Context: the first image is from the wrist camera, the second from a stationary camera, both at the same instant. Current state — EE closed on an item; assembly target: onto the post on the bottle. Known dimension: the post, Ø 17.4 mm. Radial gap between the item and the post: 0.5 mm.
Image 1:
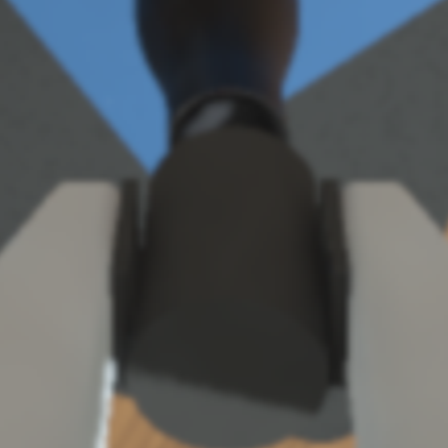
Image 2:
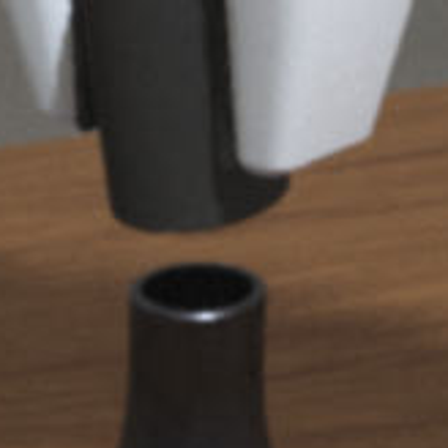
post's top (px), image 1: [228, 147]
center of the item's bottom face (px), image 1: [233, 196]
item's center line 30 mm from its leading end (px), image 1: [227, 374]
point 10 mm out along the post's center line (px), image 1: [231, 186]
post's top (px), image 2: [197, 287]
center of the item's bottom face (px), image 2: [199, 195]
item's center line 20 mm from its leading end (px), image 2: [180, 43]
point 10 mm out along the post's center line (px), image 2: [198, 214]
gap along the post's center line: 12.5 mm
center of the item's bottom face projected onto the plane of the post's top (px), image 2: [197, 287]
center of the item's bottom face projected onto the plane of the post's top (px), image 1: [228, 146]

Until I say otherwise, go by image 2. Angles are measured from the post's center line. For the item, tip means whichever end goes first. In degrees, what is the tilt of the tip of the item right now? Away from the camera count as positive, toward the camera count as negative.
+2°

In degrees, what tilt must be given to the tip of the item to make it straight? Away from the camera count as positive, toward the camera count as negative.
-2°

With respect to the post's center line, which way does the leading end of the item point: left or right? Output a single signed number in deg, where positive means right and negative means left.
7

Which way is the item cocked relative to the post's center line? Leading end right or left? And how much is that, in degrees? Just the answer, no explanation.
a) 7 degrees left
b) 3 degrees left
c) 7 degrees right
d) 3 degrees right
c

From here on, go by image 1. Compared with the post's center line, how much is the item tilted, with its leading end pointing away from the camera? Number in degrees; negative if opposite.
-6

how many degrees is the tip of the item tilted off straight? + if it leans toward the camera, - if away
+6°
